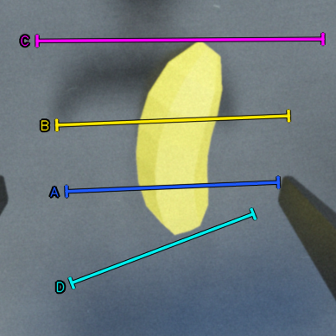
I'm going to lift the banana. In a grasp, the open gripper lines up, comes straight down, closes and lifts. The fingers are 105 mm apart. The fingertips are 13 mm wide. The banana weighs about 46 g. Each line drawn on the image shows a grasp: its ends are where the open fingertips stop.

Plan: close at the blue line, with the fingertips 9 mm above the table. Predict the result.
It's held firmly, and lifts cleanly.
